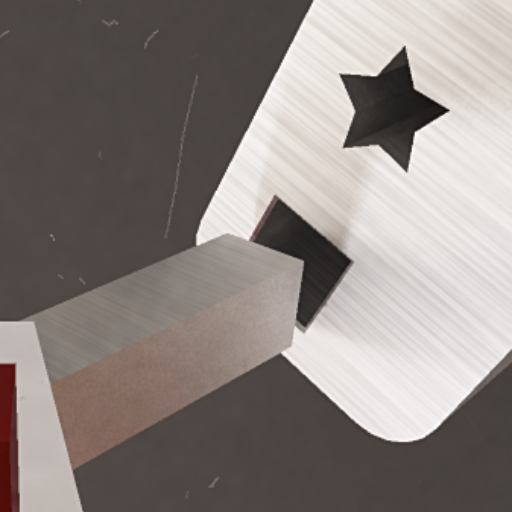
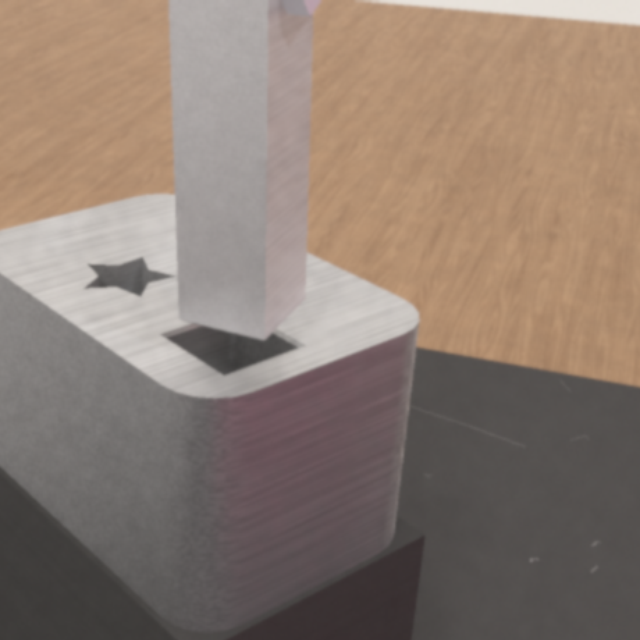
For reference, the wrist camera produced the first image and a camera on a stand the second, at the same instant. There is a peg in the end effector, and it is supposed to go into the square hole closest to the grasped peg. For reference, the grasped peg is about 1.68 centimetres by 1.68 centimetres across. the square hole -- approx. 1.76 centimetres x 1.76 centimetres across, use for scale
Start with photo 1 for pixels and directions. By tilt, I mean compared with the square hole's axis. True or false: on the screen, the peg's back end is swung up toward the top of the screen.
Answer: True

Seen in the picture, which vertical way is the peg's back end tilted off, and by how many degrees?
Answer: Up, 2°

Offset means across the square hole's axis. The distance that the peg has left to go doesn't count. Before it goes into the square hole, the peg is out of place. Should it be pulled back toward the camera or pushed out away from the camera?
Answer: Pulled back

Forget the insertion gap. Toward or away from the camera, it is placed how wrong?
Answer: Too far away from the camera

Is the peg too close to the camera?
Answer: No.

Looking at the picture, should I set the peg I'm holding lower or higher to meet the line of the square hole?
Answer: higher

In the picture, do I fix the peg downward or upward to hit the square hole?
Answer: Fix it upward in the picture.

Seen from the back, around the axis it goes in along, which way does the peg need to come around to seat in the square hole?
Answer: Clockwise

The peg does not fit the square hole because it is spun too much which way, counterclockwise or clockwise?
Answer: counterclockwise
